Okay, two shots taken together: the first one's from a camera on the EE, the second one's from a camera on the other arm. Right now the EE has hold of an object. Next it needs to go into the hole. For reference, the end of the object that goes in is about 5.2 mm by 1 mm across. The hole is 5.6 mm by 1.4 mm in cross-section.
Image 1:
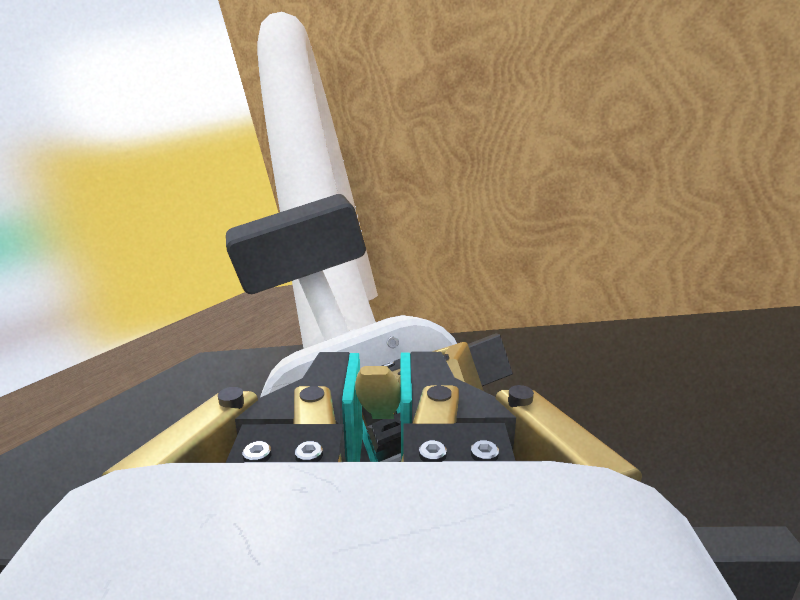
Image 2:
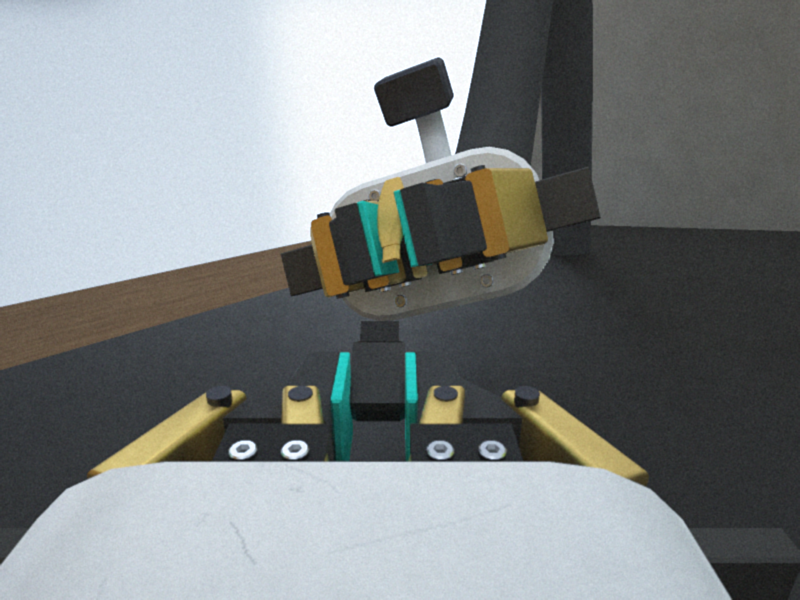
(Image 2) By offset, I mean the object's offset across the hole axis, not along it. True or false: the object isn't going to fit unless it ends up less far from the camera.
True
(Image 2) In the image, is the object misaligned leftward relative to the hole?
No
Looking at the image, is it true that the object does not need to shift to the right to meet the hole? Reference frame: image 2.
Yes
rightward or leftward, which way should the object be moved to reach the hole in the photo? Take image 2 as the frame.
leftward
